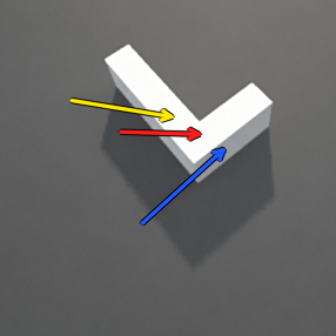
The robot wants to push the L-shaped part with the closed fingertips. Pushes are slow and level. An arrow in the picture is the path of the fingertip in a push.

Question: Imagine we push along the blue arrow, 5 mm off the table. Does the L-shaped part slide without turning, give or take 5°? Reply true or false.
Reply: false
